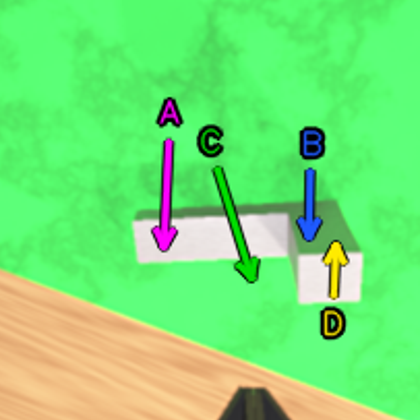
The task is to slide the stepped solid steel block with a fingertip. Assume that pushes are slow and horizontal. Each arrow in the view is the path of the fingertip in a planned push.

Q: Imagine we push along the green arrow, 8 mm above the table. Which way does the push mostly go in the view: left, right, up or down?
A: down

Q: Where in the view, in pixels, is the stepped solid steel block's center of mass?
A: [271, 240]

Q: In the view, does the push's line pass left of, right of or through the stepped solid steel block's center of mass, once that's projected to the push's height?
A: Left of it

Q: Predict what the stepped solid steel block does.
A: It slides, and turns counterclockwise by about 55° (seen from above).
